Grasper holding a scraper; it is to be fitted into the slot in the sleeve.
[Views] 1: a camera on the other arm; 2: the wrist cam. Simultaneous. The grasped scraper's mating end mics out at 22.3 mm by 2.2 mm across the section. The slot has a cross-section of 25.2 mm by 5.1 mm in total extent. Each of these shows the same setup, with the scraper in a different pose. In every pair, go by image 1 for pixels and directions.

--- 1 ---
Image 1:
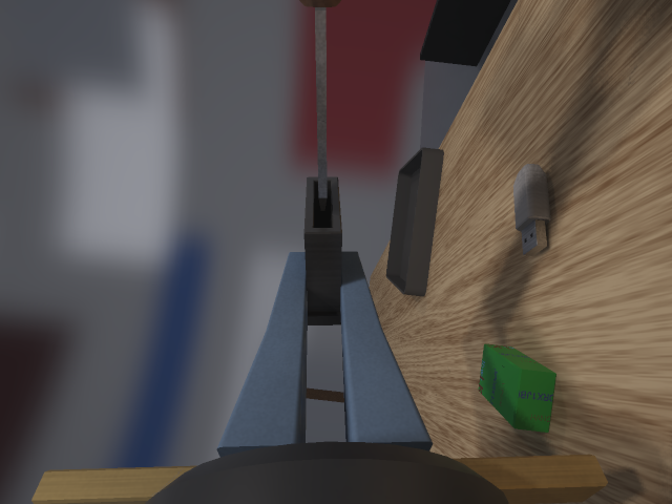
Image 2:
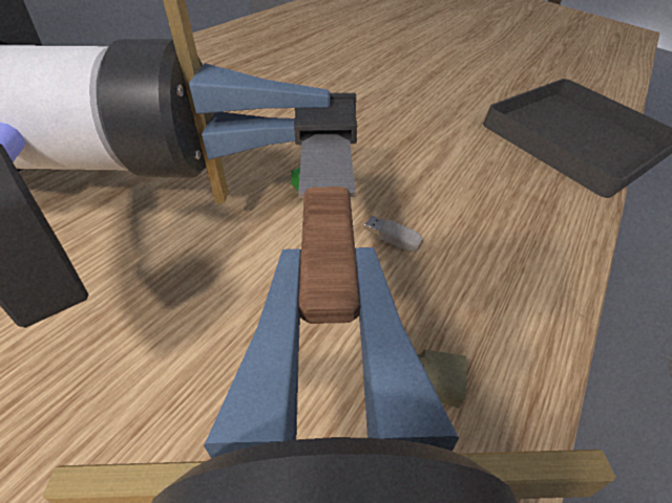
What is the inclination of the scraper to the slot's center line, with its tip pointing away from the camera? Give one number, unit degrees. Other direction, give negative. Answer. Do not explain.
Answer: 0
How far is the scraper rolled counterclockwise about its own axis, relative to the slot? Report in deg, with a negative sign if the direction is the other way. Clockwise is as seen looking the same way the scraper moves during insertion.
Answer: 0
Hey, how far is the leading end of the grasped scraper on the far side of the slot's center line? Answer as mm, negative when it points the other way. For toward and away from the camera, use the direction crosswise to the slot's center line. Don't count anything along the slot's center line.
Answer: 0.0
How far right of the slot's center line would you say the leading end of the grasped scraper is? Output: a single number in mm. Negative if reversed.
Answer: 0.0
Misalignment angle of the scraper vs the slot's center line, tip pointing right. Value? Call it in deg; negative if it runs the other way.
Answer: 0
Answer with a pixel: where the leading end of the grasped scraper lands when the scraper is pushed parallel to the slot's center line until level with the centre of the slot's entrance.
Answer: [322, 201]

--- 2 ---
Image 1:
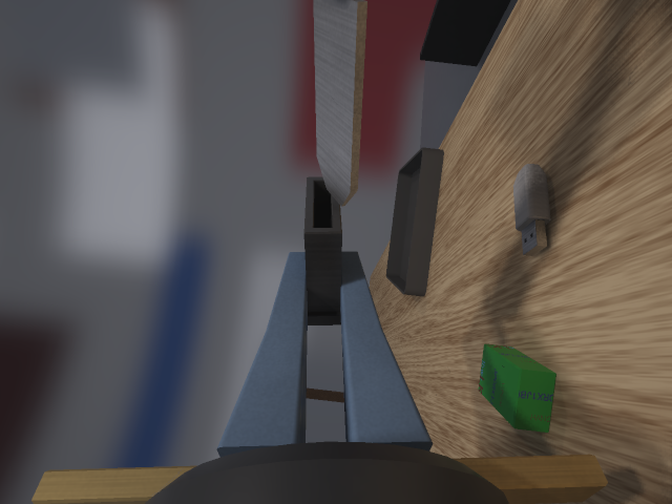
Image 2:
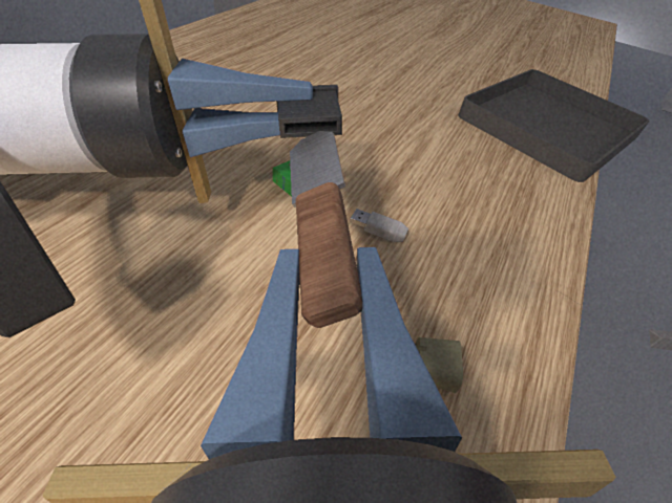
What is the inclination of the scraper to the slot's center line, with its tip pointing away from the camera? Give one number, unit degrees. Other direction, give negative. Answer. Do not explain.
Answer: 0
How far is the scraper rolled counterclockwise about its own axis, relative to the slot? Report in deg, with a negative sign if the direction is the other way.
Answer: 23
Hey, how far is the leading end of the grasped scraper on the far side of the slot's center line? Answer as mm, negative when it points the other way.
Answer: -0.1
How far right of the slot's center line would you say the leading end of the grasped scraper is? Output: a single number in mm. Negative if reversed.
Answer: 3.7
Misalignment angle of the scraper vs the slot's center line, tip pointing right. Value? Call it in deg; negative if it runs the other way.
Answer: 0
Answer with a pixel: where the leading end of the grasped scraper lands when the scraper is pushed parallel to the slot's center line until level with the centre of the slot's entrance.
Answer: [335, 201]

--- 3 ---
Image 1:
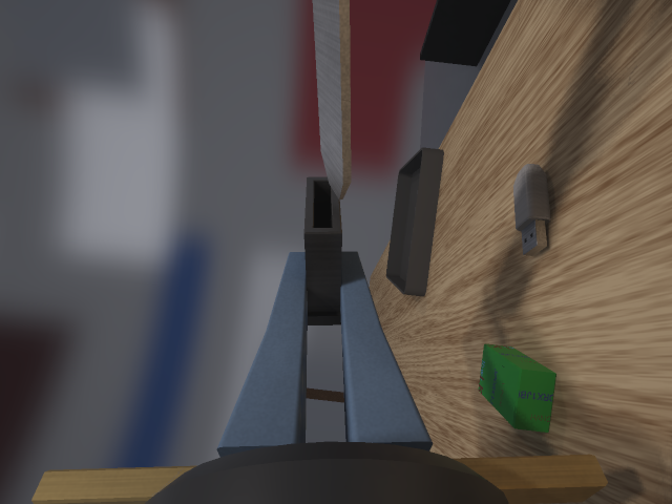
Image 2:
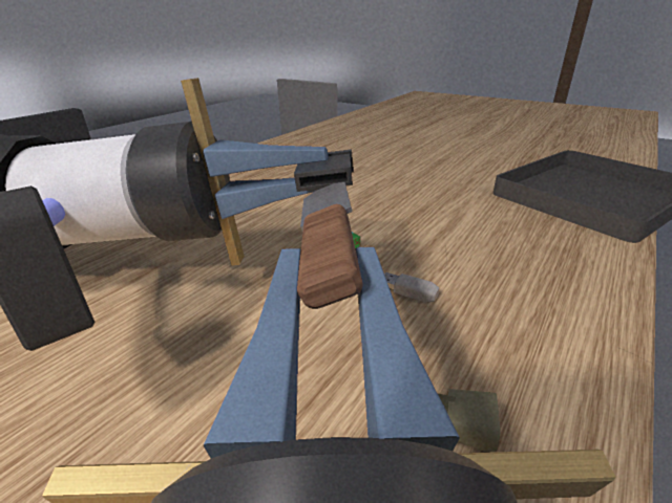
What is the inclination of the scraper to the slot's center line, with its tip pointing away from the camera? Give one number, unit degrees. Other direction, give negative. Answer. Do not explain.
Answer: -3
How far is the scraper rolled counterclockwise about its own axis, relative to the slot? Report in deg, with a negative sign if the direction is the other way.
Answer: 15
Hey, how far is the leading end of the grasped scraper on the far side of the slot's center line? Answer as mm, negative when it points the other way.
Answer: 0.3
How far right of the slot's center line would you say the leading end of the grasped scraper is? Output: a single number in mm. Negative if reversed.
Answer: 3.8
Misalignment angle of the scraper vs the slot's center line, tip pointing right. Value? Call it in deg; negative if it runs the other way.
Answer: 2
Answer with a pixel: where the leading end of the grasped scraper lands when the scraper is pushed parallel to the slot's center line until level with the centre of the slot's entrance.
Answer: [335, 201]

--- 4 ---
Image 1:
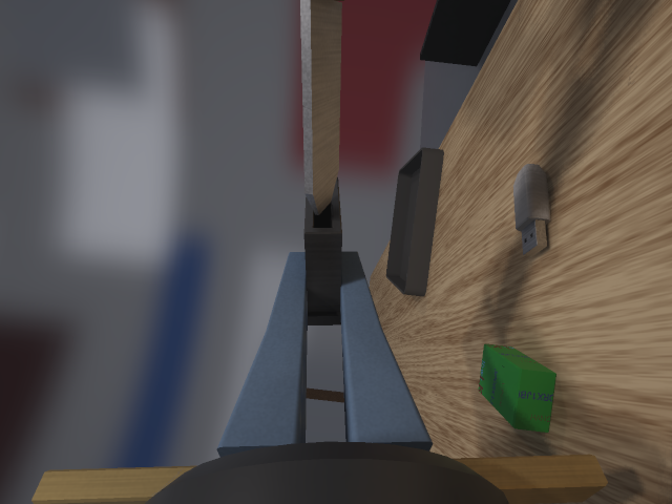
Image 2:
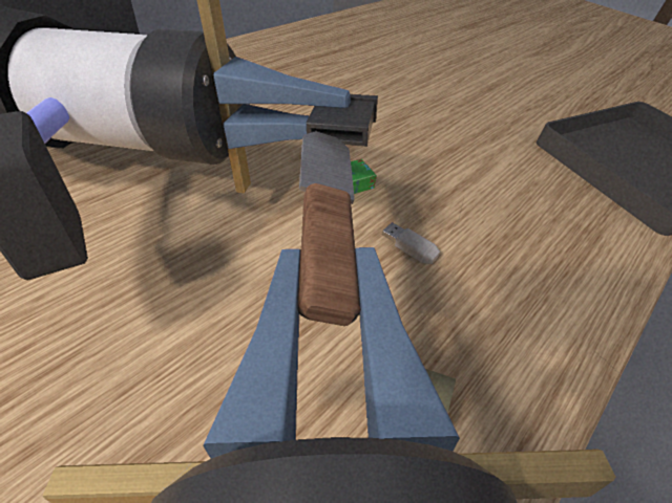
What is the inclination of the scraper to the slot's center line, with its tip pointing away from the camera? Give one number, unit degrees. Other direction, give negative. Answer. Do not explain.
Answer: -11
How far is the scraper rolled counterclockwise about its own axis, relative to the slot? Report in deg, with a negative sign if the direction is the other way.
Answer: -19
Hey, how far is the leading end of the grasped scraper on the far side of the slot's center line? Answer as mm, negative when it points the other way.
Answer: -5.1
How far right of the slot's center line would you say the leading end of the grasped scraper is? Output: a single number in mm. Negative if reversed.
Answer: 0.1
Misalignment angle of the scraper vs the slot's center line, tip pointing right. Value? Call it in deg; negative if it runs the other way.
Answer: -1
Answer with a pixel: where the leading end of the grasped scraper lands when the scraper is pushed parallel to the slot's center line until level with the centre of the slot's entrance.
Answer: [323, 211]

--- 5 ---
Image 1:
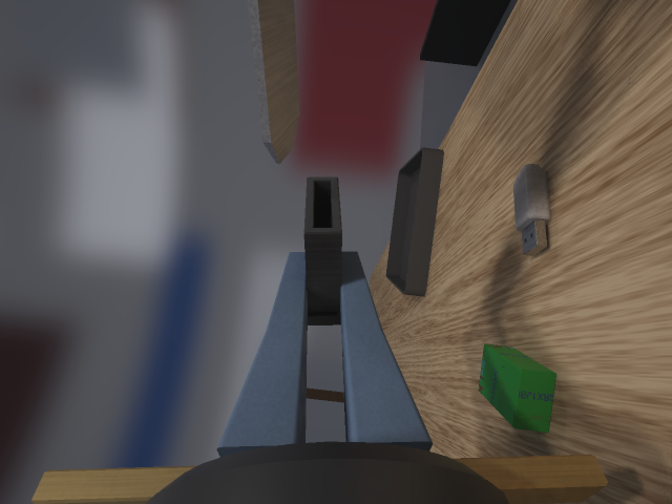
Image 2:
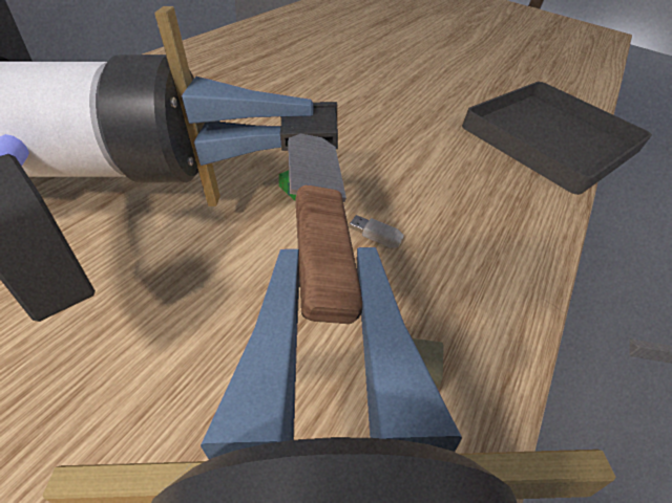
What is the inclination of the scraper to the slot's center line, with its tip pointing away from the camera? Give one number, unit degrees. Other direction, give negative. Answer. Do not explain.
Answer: -3
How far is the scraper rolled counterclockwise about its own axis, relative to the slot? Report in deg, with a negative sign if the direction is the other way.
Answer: -15
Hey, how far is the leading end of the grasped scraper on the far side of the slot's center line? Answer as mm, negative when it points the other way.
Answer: 1.6
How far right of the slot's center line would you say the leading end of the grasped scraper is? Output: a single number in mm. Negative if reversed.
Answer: -10.1
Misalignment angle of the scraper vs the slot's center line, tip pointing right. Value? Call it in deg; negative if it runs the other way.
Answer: 0
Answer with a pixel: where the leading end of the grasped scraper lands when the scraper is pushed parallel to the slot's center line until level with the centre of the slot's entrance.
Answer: [288, 200]

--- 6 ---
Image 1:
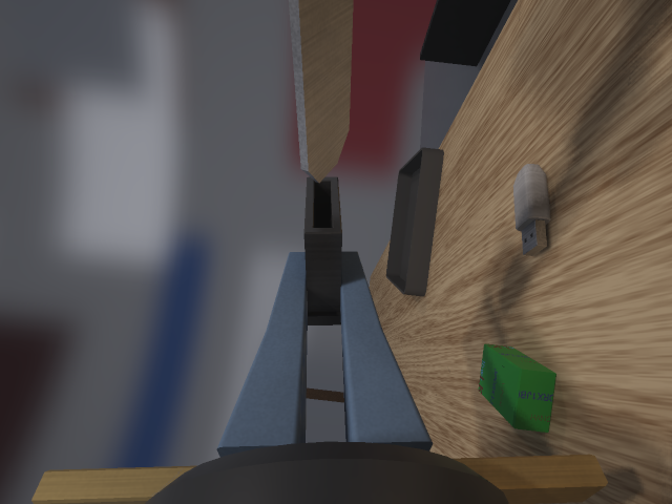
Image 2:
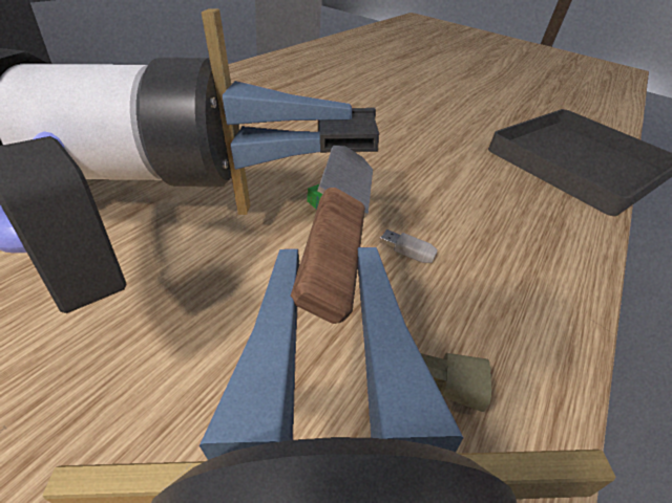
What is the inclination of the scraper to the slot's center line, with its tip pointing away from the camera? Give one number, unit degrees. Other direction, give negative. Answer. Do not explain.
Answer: 9
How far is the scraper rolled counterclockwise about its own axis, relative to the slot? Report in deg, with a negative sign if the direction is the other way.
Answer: -30
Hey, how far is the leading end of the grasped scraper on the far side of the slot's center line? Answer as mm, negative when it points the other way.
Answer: 1.7
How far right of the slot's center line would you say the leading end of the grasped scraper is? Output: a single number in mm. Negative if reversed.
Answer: 1.2
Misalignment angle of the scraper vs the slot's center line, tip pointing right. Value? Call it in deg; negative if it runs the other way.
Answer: 1
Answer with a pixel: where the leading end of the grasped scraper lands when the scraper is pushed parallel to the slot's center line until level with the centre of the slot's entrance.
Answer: [327, 198]
